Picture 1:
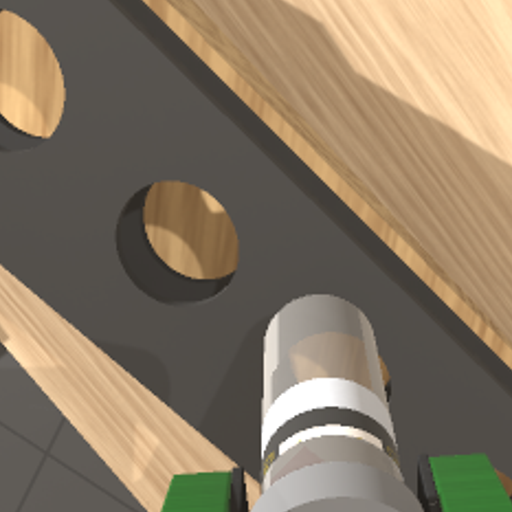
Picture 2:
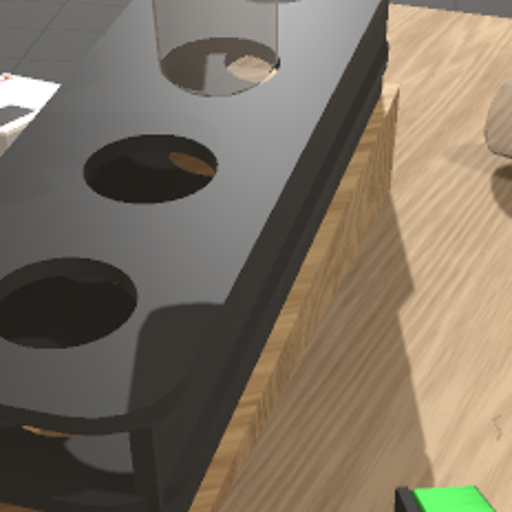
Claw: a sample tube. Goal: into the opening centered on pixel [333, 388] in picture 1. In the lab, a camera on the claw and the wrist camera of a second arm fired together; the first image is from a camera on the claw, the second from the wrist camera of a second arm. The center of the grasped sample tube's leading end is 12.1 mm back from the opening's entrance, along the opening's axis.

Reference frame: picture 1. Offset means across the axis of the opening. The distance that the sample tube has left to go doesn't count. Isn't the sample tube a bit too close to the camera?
Yes
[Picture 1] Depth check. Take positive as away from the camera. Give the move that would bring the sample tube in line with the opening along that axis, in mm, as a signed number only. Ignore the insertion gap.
+11.1
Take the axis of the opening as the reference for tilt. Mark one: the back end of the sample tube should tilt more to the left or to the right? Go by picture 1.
left
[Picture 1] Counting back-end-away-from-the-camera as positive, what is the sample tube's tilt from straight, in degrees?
3 degrees
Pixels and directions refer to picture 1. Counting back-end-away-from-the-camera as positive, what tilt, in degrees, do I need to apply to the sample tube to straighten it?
-3 degrees
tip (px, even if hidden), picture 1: [319, 344]
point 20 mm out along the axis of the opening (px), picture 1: [320, 436]
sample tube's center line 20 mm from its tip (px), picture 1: [325, 405]
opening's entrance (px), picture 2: [150, 167]
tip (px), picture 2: [218, 62]
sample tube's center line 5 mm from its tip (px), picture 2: [216, 29]
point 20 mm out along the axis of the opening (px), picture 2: [138, 25]
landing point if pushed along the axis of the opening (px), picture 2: [221, 145]
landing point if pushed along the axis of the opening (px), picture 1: [327, 320]
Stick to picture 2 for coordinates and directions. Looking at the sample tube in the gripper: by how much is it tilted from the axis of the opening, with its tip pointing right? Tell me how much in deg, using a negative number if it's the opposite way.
2
